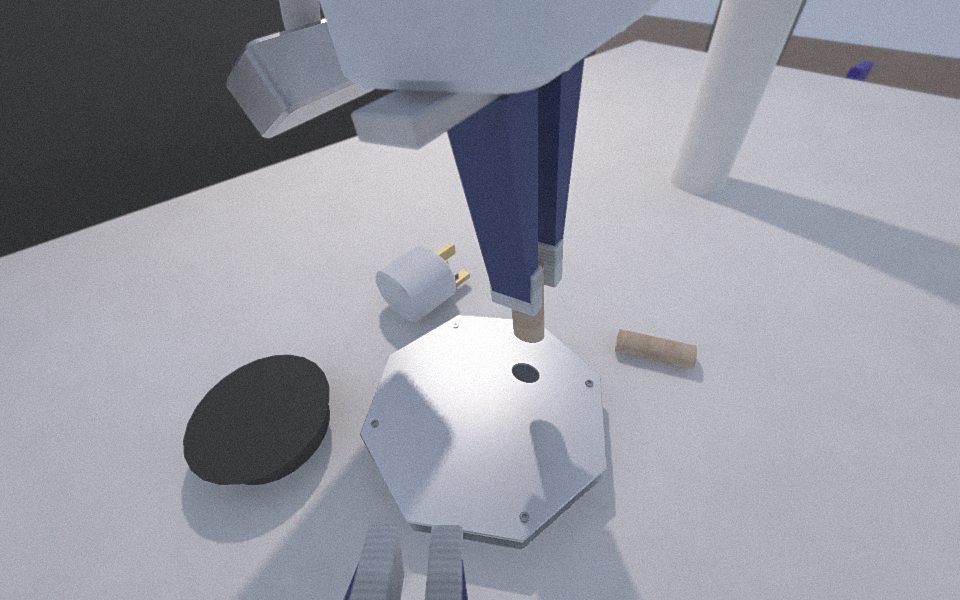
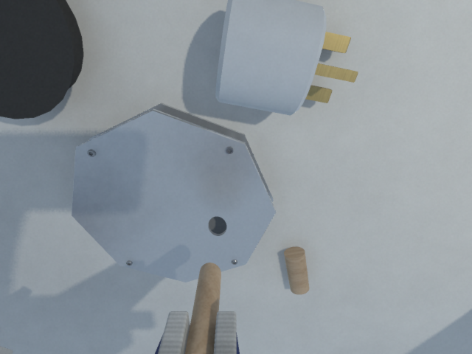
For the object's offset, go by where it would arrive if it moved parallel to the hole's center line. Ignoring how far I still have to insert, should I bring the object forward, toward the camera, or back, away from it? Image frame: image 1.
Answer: I should bring it back.
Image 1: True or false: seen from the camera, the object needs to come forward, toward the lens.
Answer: False
